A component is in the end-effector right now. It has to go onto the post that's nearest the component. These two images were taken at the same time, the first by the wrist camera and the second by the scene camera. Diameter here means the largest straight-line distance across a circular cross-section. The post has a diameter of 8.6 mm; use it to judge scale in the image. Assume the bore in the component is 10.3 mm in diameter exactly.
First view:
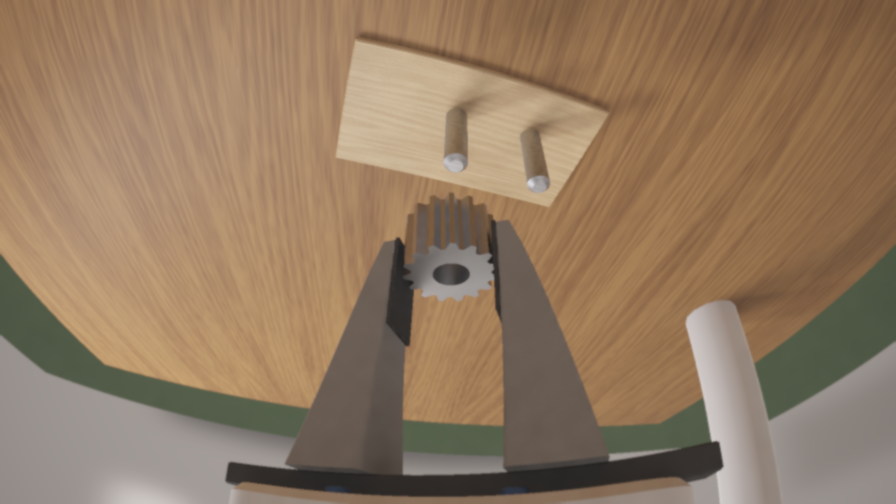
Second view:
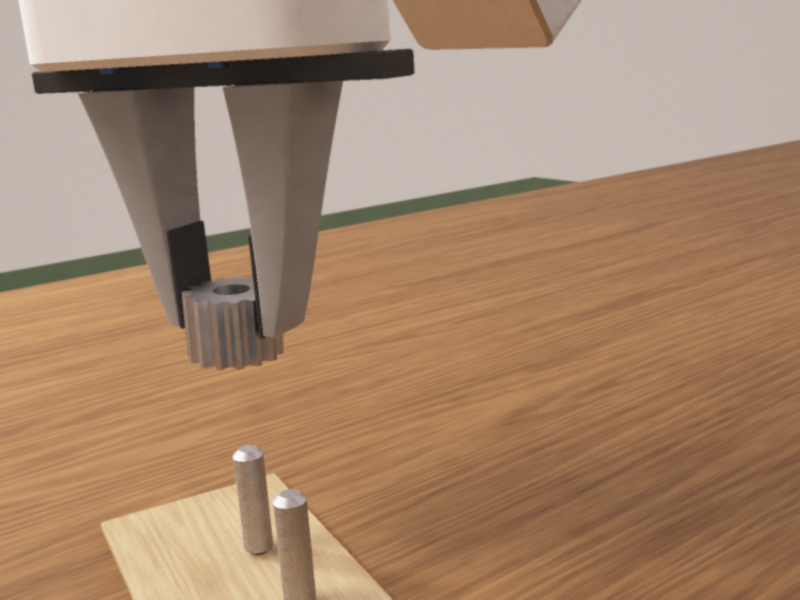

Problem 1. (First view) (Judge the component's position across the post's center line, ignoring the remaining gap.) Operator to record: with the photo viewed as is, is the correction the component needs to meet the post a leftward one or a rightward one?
Rightward

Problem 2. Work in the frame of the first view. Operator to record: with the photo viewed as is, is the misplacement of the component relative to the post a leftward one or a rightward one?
Leftward

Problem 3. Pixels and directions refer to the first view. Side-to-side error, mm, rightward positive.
-1.4 mm

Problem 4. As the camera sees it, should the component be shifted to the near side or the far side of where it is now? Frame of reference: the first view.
the far side

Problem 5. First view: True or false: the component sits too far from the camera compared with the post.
False

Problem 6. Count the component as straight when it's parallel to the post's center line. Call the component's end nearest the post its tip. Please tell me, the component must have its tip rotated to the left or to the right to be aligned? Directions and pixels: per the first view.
To the right.

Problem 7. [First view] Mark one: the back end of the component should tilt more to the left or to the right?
left

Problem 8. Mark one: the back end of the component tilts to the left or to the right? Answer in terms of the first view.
right
